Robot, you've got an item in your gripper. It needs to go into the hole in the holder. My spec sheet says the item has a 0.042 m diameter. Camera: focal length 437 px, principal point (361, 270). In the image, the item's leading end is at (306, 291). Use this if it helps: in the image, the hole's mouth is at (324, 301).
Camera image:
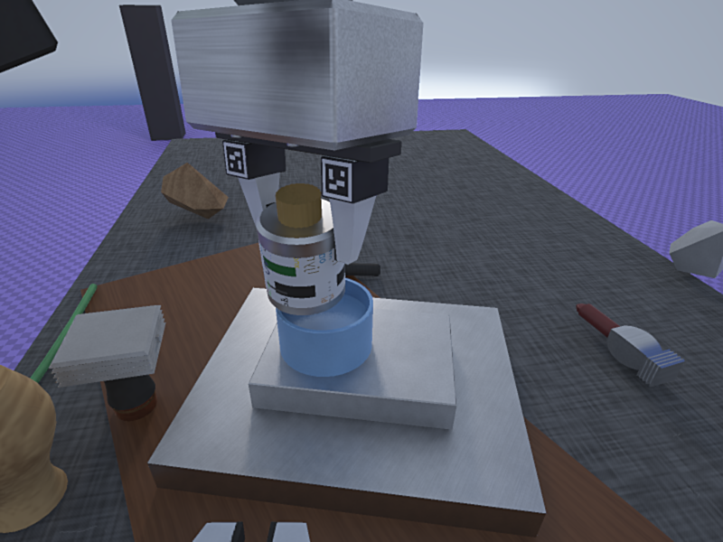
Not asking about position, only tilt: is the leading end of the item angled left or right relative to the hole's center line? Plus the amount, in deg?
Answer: Right, 0.9°
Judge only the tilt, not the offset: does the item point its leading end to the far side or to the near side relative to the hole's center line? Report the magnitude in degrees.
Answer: Far side, 6.4°
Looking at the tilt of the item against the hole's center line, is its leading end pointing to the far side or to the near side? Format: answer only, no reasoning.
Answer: Far side
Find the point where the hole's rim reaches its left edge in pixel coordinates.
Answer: (279, 304)
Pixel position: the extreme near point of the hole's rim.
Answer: (327, 329)
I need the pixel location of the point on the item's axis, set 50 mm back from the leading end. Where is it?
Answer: (299, 211)
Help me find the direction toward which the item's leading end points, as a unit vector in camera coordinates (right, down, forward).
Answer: [-0.01, 0.79, 0.62]
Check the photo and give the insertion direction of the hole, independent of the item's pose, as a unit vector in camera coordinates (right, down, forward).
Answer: [-0.01, 0.85, 0.52]
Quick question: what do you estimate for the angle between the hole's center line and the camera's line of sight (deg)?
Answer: 54.5°
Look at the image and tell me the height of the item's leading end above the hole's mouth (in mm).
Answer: 6.9 mm
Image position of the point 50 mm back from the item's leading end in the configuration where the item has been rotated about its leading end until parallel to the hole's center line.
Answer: (301, 205)
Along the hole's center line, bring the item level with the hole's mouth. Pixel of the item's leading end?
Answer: (307, 301)
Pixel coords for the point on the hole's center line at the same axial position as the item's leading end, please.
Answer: (324, 291)
